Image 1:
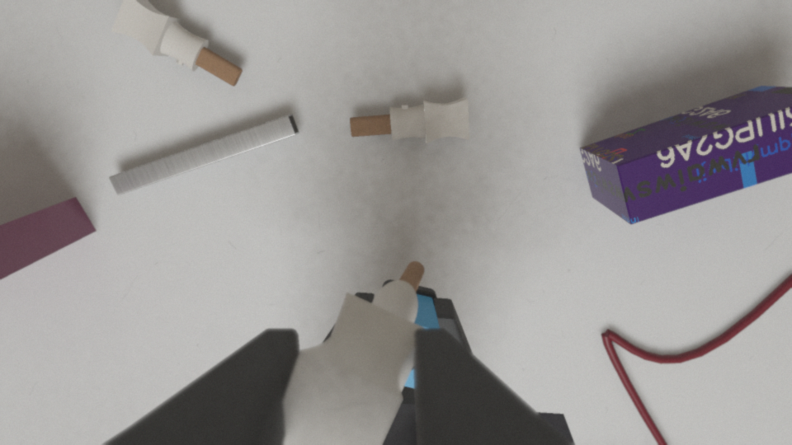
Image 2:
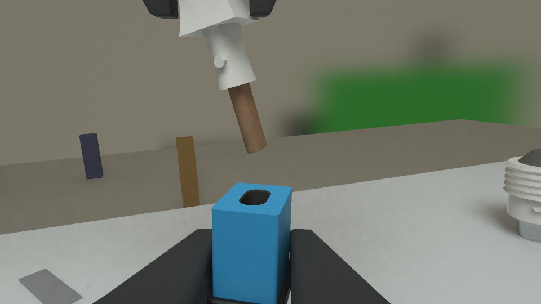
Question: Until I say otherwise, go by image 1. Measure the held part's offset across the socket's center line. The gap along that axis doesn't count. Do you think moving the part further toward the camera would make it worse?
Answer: Yes
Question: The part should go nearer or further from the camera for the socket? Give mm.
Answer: Further, 25 mm.
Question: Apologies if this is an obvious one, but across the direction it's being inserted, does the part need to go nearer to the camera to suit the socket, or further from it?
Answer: further
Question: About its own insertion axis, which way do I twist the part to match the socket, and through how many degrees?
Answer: Counterclockwise, through 5 degrees.
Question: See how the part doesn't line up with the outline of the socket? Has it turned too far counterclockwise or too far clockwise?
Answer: clockwise
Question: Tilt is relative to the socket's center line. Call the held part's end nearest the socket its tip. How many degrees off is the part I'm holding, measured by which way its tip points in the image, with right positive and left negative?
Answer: 17°
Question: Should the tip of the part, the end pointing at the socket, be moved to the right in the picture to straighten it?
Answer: No
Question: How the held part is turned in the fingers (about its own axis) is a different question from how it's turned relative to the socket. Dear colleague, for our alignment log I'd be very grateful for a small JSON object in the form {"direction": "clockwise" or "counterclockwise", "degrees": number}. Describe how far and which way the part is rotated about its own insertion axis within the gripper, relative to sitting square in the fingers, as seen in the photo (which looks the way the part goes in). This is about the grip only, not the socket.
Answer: {"direction": "clockwise", "degrees": 20}
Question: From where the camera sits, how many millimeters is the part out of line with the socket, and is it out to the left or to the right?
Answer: 4 mm, to the right
